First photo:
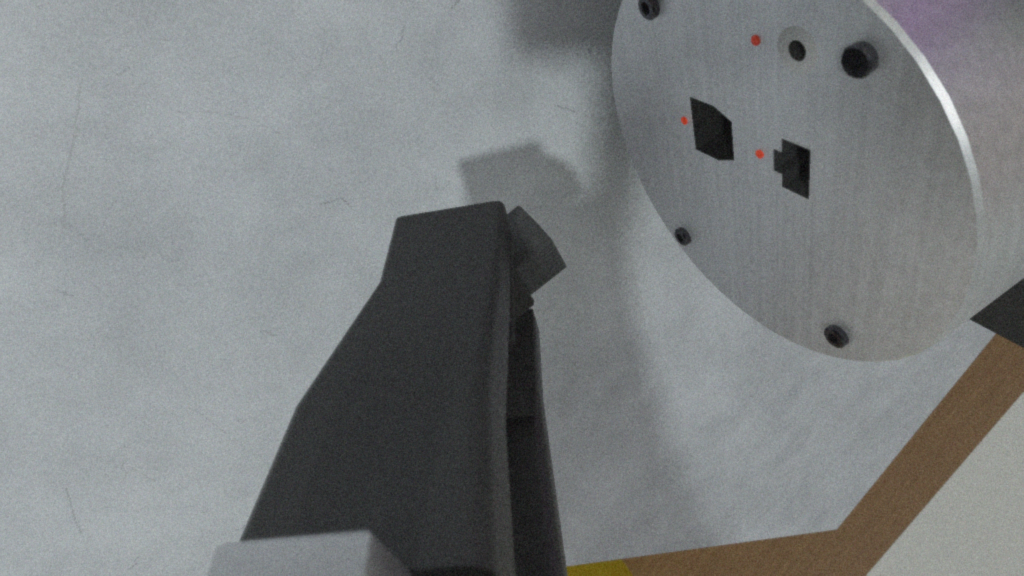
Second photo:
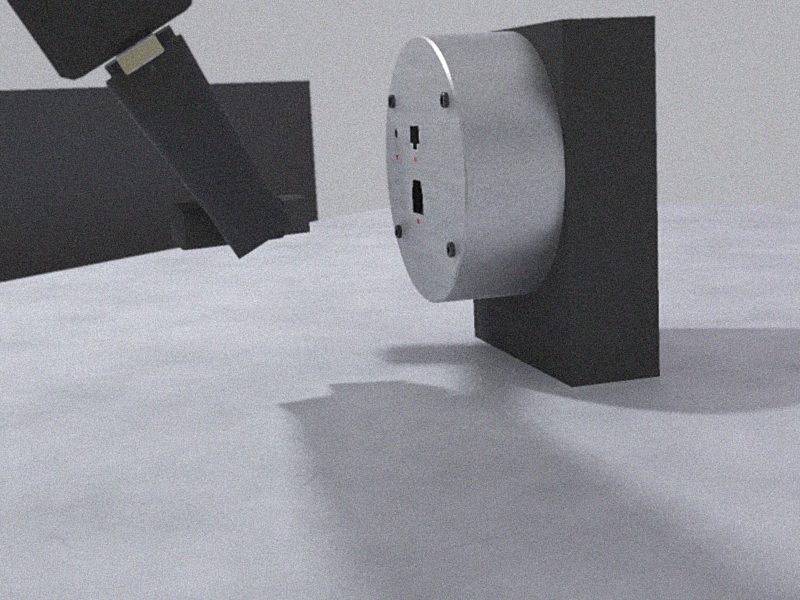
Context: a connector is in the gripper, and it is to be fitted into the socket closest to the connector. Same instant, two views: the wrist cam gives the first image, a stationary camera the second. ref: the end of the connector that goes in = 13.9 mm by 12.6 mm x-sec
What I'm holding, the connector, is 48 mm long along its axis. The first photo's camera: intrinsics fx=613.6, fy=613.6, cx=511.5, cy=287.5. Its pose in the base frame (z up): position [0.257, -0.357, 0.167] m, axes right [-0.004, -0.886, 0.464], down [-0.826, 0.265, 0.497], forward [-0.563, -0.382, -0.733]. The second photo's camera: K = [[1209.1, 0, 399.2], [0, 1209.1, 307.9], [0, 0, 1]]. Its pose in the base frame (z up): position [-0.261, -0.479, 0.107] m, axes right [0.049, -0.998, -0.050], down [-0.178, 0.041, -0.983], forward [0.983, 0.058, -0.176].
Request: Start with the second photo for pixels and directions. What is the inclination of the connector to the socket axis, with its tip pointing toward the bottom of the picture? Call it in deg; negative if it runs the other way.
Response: -2
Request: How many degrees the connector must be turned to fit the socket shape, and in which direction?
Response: 6° counterclockwise
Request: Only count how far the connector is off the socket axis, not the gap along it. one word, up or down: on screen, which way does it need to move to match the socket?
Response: up
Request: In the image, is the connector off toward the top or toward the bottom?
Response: Bottom
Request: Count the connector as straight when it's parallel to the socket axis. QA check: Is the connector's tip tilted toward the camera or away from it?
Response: The tip is tilted 10° away from the camera.
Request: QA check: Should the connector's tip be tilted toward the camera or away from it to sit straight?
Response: The tip should be tilted 10° toward the camera.
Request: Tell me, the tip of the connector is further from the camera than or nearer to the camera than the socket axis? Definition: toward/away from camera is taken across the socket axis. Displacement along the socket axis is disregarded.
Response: nearer
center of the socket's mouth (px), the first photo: (712, 132)
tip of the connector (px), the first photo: (544, 238)
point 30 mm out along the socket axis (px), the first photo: (606, 196)
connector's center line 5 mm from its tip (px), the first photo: (527, 252)
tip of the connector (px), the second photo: (302, 212)
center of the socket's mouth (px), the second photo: (417, 196)
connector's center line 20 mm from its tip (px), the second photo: (251, 218)
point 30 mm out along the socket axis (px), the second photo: (342, 202)
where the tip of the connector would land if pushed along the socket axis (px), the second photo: (419, 203)
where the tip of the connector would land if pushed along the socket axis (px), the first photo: (706, 139)
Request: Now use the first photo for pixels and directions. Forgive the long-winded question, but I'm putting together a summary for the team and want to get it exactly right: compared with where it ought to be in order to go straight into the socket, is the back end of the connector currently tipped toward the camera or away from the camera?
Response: Away
